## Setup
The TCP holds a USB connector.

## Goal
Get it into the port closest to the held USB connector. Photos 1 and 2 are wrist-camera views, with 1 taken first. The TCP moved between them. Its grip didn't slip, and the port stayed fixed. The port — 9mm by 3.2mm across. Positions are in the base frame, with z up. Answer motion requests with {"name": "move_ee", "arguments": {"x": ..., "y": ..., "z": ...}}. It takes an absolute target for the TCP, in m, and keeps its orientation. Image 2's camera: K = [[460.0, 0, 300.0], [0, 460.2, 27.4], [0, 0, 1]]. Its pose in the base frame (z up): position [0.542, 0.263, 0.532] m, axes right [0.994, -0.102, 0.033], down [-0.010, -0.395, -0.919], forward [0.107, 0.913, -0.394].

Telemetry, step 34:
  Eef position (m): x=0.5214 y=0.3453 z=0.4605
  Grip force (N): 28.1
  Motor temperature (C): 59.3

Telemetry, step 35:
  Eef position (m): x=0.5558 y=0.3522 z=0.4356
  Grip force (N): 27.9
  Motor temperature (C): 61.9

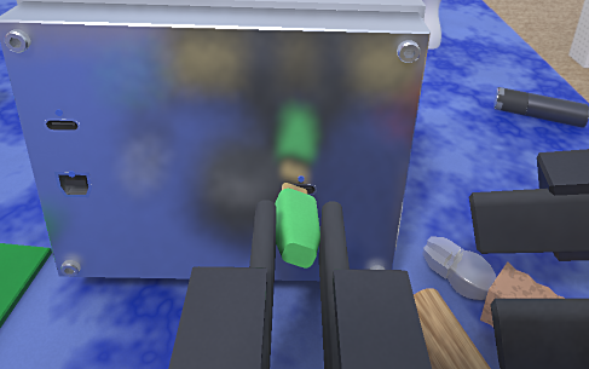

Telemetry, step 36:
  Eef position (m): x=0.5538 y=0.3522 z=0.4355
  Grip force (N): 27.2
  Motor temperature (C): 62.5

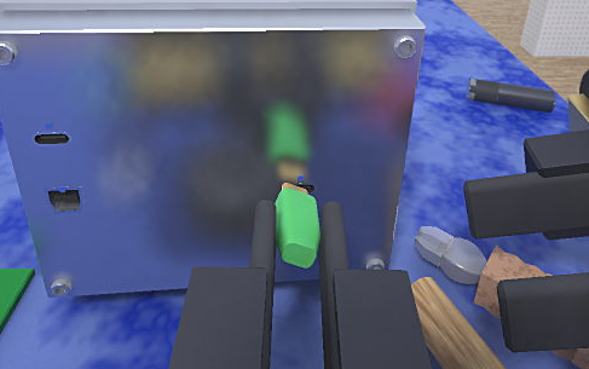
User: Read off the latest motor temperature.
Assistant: 62.5 C
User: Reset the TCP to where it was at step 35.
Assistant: {"name": "move_ee", "arguments": {"x": 0.5558, "y": 0.3522, "z": 0.4356}}
